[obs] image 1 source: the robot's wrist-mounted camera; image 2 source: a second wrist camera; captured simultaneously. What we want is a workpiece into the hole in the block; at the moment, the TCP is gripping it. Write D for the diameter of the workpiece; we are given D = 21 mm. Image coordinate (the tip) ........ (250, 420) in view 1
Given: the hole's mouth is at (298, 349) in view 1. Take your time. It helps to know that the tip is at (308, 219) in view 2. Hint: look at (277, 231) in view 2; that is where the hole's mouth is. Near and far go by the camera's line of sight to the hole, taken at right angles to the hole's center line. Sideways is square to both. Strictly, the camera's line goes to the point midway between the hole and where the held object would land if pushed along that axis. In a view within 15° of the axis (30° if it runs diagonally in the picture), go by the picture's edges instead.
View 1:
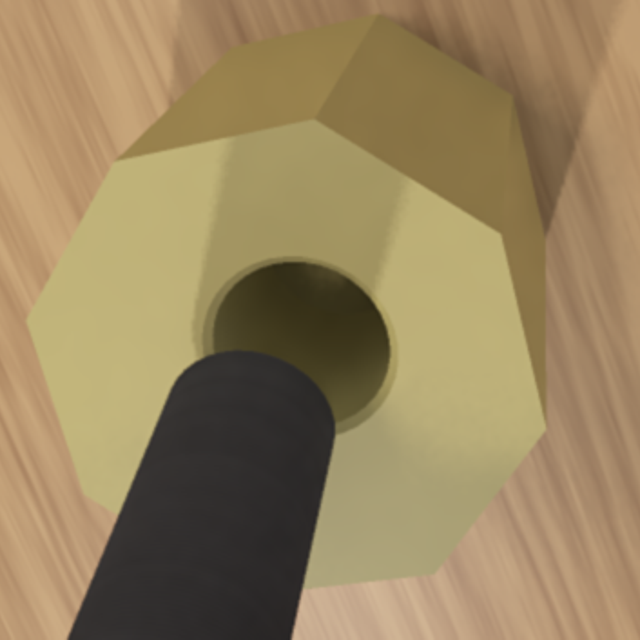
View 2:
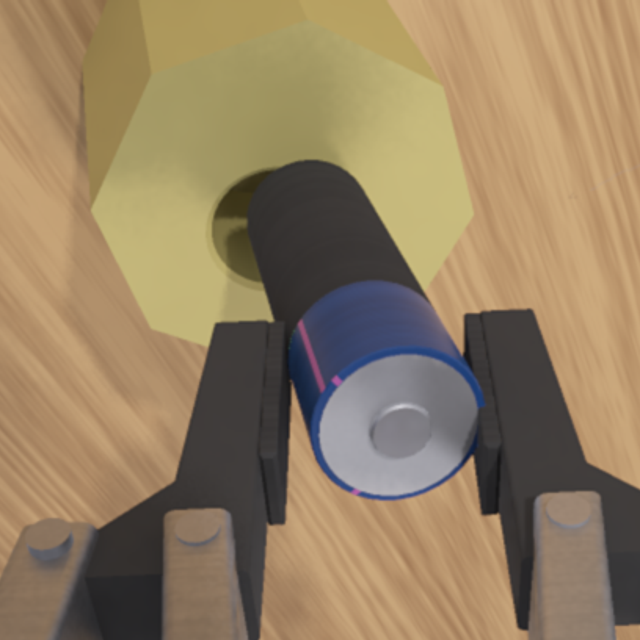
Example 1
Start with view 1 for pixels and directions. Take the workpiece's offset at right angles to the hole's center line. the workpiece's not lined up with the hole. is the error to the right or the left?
to the left
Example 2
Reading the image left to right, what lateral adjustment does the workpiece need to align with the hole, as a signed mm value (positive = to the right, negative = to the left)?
+2.1 mm
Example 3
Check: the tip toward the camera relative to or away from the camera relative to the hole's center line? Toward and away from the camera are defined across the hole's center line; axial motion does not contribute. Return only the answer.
away
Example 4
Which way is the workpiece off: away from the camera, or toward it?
away
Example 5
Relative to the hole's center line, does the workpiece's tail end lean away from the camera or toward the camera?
away
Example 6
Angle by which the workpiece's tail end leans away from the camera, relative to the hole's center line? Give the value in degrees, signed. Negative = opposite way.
8.0
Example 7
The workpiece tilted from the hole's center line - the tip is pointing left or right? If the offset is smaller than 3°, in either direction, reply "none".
left
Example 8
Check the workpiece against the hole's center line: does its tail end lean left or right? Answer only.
right
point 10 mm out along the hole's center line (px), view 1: (284, 386)
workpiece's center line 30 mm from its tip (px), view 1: (193, 602)
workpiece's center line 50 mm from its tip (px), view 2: (366, 351)
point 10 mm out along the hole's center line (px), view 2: (286, 260)
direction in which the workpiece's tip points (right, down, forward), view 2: [-0.22, -0.50, 0.84]
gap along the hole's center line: 7.9 mm
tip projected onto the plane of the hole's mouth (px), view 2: (301, 197)
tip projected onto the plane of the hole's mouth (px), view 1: (263, 390)
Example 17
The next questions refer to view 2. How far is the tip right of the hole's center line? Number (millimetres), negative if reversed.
5.8
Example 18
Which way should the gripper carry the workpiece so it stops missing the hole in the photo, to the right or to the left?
It should carry it to the left.
